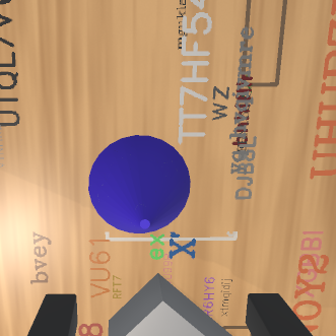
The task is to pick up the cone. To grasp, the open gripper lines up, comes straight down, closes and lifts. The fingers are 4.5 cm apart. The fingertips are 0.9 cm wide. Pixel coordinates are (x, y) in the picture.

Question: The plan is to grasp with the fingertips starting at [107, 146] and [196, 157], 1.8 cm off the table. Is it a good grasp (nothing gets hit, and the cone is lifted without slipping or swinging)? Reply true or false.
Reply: false
